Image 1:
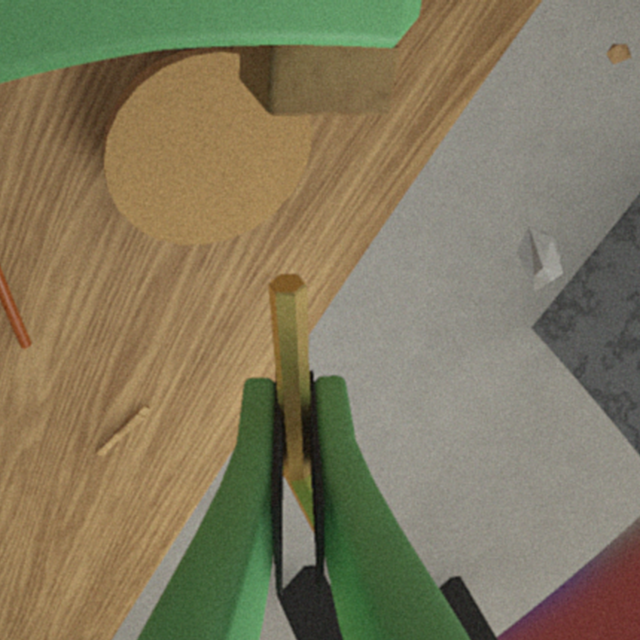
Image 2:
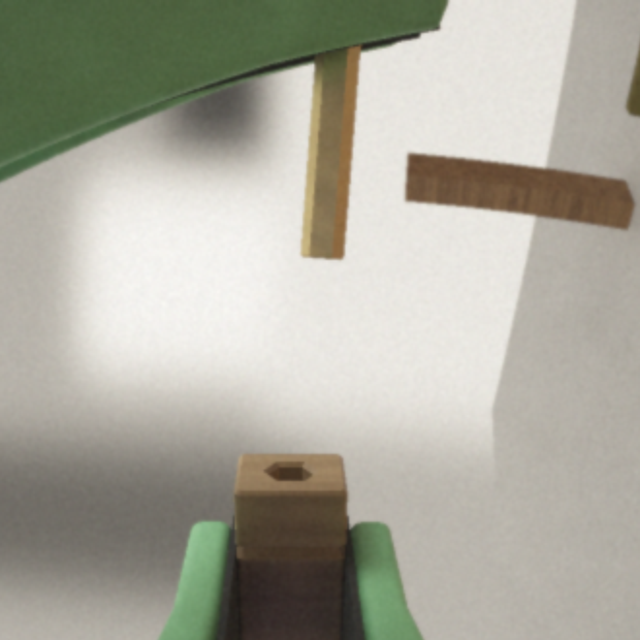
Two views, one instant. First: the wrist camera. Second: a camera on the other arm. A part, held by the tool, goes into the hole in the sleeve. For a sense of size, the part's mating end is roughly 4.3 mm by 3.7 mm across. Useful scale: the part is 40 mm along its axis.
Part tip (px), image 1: [287, 283]
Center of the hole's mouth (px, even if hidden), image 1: [310, 96]
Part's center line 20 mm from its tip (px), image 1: [294, 400]
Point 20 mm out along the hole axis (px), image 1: [293, 282]
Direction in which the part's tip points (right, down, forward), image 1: [-0.03, -0.58, -0.81]
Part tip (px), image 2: [321, 258]
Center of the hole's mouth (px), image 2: [290, 470]
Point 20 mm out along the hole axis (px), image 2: [290, 280]
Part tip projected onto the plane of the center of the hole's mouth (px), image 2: [319, 469]
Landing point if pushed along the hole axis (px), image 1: [303, 87]
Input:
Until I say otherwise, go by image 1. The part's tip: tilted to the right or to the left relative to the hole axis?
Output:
Left
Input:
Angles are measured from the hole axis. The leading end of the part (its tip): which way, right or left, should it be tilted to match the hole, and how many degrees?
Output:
Right, 6°
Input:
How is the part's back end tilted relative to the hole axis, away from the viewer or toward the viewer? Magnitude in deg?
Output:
6 deg away
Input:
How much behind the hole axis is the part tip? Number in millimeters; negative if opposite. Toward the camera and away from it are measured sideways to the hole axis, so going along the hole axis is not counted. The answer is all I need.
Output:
+3
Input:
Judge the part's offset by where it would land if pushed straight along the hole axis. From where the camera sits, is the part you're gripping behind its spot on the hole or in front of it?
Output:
Behind
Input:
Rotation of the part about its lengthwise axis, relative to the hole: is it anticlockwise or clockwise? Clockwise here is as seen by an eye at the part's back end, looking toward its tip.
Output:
Clockwise
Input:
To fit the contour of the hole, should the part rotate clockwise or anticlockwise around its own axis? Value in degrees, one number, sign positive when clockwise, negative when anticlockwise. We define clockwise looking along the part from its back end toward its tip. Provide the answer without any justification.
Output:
-7
